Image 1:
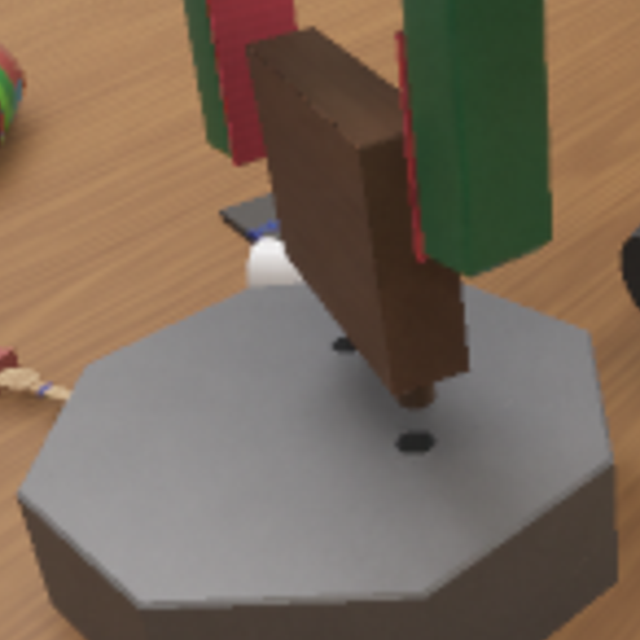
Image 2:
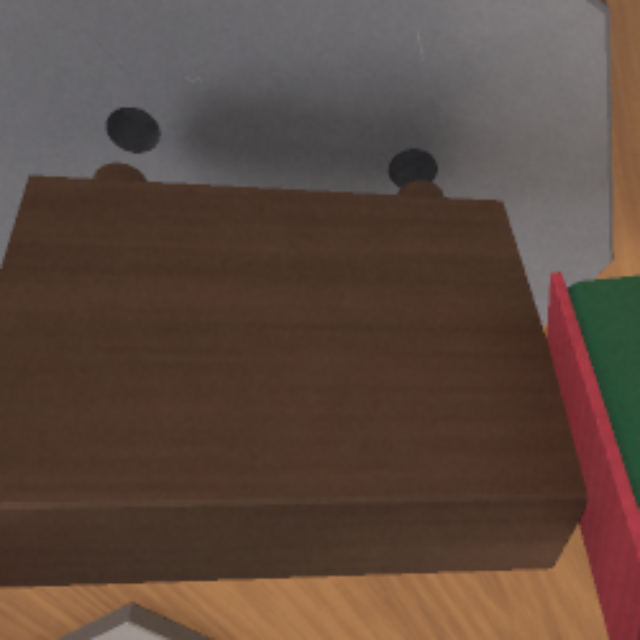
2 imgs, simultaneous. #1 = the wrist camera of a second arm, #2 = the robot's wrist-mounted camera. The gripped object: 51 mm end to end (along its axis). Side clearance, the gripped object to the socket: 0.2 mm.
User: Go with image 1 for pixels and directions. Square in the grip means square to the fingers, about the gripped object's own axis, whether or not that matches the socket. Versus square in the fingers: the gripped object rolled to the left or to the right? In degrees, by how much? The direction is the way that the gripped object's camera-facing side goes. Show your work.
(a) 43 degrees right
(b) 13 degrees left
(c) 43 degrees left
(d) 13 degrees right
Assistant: Across its leading end, its midline runs from [357, 351] to [389, 341]
Square in the fingers, that would run from [359, 353] to [388, 339]
So it's rolled about 13° to the left
Answer: b
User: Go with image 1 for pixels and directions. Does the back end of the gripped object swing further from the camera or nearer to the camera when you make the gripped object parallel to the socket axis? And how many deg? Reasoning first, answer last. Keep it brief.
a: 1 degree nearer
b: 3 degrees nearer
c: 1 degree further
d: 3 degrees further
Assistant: If it were straight, the gripped object would be seen about 60° from end-on
It's seen about 57° from end-on
Its back end leans 60 - 57 = 3° nearer to the camera, so its leading end points further from the camera
Answer: d
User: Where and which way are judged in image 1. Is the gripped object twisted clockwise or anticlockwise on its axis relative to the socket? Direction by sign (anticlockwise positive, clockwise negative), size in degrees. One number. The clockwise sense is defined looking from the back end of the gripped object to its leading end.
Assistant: +3
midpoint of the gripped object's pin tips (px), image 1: [373, 346]
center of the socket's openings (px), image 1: [379, 389]
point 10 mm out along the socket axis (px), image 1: [373, 342]
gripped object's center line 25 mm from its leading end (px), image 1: [355, 223]
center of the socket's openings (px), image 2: [277, 150]
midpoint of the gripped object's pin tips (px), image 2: [274, 190]
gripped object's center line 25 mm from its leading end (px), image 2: [278, 331]
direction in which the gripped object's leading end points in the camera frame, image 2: [-0.12, -0.72, 0.68]
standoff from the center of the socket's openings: 9.1 mm
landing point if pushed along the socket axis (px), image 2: [277, 150]
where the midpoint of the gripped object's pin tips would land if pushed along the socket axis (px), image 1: [379, 389]
